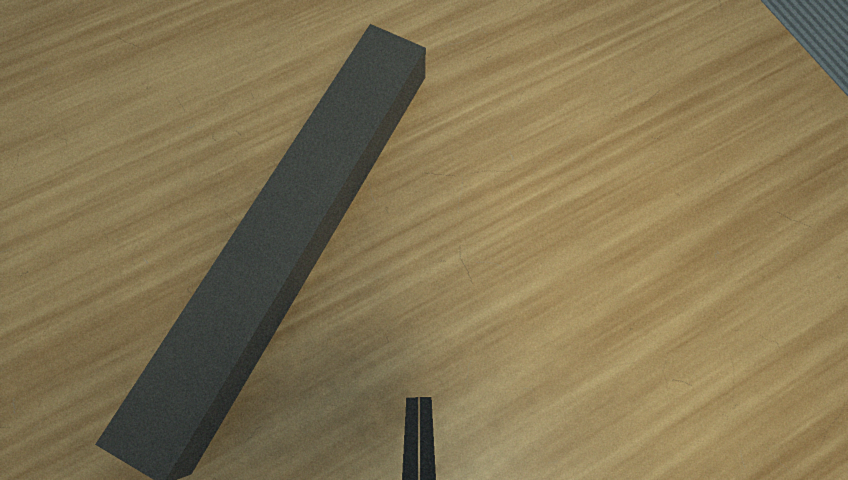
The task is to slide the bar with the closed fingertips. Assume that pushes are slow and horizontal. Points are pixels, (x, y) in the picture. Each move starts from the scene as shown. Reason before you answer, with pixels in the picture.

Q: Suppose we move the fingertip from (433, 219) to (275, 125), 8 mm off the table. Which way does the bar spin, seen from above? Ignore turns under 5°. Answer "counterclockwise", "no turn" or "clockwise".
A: Center of mass: (288, 229)
Looking along the push, its line passes 48 mm right of the center of mass.
Pushing on the right turns it counterclockwise.
Answer: counterclockwise

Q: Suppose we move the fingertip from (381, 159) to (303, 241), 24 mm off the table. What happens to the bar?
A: Center of mass: (288, 229)
Looking along the push, its line passes 14 mm left of the center of mass.
The fingertip meets that side 77° from head-on, so it slides along it, and the force ends up near the center of mass.
Answer: It slides along with almost no turn.

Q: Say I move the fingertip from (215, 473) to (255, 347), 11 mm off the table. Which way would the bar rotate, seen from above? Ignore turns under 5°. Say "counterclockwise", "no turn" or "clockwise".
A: Center of mass: (288, 229)
Looking along the push, its line passes 1 mm right of the center of mass.
That leaves almost no lever to turn it.
Answer: no turn
